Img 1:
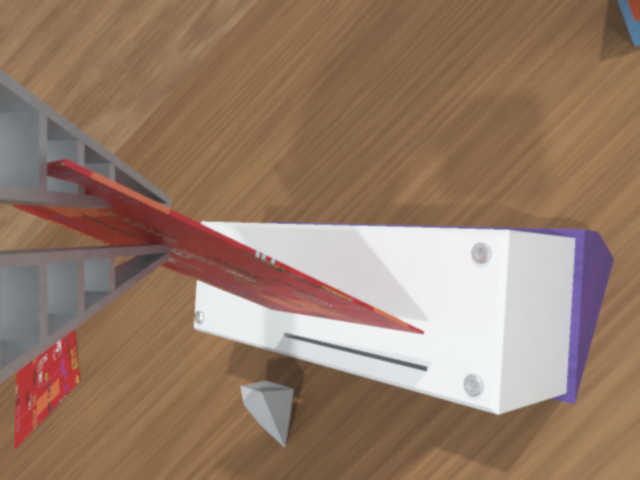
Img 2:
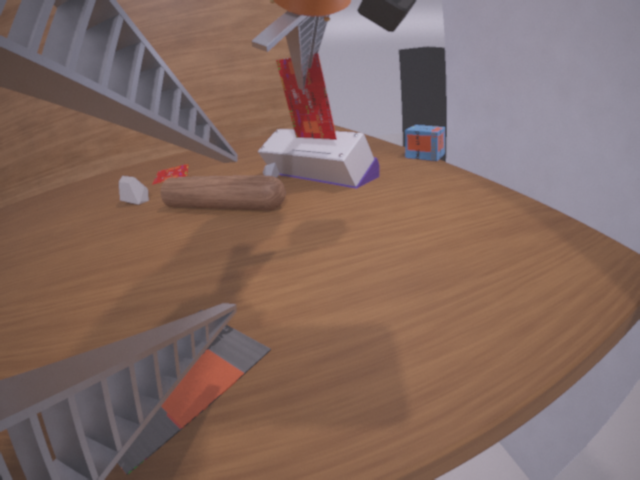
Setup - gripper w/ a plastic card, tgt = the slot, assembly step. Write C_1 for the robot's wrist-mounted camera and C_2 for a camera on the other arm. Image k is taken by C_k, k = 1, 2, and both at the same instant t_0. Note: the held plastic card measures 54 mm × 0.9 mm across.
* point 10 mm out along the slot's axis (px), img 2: (306, 144)
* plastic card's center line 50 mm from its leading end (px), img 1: (181, 251)
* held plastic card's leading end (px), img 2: (315, 138)
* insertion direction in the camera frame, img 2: [0.40, 0.57, 0.72]
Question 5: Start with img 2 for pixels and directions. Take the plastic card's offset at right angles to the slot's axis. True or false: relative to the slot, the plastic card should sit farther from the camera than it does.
False
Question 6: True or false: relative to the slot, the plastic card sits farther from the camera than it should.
True
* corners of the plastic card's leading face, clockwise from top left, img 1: (275, 307), (420, 330), (419, 334), (274, 310)
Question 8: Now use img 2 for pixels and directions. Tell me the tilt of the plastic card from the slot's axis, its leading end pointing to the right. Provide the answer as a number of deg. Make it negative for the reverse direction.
-15
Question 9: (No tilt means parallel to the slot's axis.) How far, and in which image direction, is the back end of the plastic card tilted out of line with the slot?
15° to the right
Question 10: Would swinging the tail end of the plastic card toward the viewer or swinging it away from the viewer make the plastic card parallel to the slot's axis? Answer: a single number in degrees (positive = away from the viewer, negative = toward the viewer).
-12
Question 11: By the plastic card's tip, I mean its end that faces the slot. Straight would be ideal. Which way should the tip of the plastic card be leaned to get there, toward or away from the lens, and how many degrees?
Away from the lens, 12°
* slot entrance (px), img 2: (310, 151)
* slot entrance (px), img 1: (346, 349)
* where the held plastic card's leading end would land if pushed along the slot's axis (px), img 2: (319, 145)
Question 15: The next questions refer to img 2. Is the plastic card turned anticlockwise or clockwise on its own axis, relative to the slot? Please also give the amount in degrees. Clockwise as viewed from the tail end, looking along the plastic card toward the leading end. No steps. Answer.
anticlockwise, 1°
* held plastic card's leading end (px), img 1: (338, 319)
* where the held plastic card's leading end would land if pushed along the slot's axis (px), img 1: (363, 317)
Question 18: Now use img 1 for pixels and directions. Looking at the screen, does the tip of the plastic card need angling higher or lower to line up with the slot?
Higher
